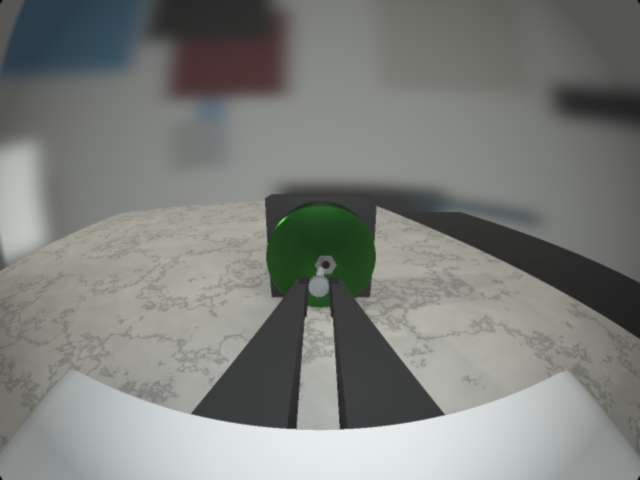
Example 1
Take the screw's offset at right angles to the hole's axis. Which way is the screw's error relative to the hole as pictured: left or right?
Left
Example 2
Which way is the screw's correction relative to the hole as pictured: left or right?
Right
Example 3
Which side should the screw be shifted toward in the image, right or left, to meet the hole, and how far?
Right, 4 mm
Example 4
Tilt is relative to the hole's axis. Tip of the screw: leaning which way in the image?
Right
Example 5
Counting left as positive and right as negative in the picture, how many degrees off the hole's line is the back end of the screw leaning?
2°
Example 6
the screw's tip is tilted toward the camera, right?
no
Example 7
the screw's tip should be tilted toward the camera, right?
yes
